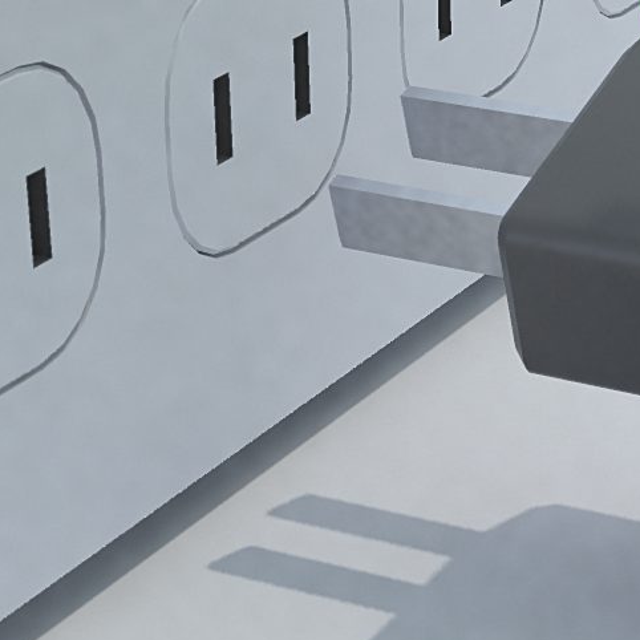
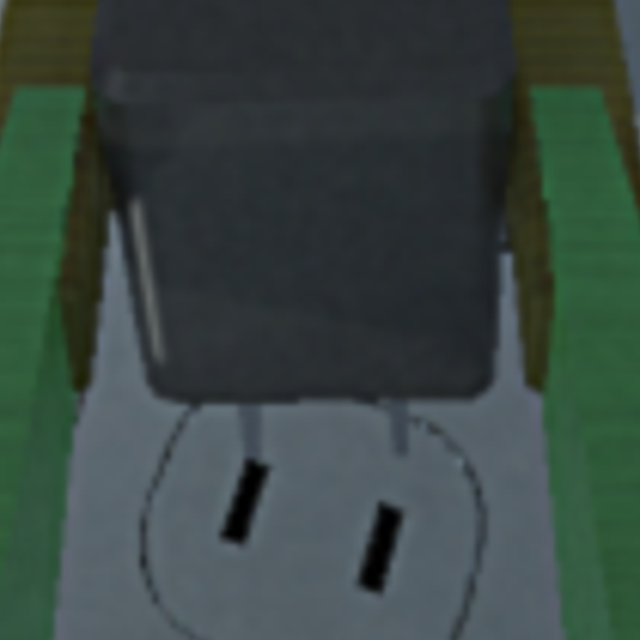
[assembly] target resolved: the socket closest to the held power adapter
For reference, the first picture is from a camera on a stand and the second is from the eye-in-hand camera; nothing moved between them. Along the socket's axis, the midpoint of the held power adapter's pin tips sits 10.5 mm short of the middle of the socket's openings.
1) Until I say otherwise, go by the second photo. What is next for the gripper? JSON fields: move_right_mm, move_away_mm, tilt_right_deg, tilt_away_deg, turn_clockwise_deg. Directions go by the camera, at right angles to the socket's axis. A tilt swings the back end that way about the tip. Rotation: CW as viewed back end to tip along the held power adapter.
{"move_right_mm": -2.0, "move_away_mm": -3.9, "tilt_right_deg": 0, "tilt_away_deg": -1, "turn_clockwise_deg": 18}
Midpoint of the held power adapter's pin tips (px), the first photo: [372, 165]
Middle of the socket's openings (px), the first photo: [263, 97]
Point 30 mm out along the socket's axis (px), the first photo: [589, 144]
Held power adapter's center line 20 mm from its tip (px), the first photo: [593, 202]
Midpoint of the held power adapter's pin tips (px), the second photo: [326, 422]
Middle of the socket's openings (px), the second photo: [312, 524]
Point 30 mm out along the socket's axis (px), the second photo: [297, 358]
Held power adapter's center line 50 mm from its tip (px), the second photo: [306, 79]
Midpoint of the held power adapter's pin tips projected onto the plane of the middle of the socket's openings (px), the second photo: [330, 476]
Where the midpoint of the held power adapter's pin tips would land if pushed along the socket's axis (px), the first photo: [263, 148]
